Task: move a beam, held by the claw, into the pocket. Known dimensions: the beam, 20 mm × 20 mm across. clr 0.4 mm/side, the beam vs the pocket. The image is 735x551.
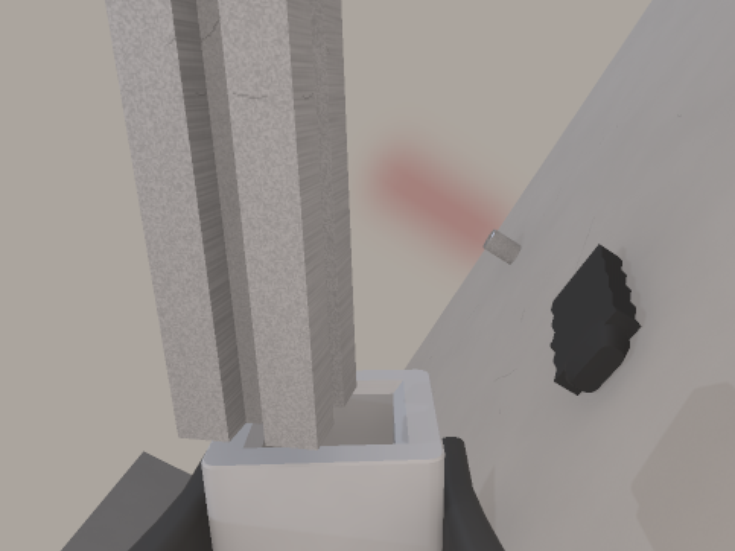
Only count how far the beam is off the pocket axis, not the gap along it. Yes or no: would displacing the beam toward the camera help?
No

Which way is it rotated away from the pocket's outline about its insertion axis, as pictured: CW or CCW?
CW

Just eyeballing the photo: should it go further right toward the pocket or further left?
It should go further right.

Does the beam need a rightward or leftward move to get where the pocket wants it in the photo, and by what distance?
Rightward, 9 mm

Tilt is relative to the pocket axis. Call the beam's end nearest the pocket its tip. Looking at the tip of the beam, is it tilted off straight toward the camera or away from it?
Away
